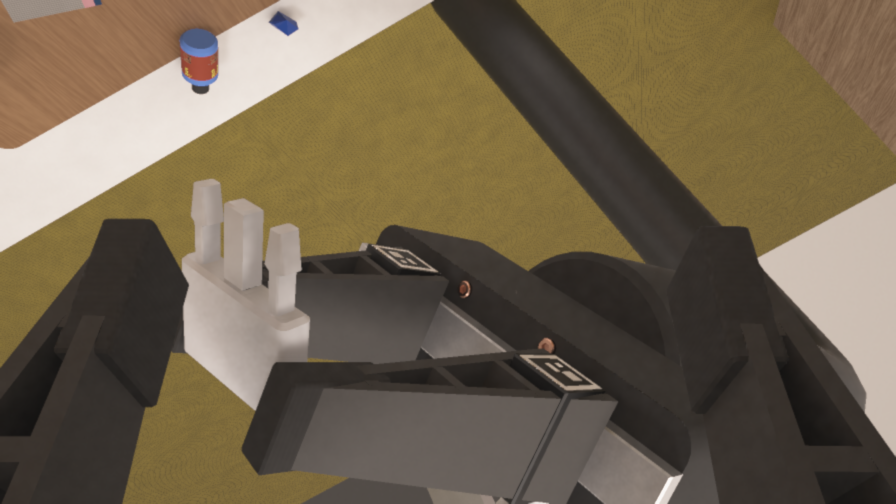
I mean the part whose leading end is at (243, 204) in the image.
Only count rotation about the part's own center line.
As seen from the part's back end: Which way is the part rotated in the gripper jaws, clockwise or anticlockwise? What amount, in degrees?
10 deg clockwise
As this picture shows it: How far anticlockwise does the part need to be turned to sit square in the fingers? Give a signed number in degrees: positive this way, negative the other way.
-10
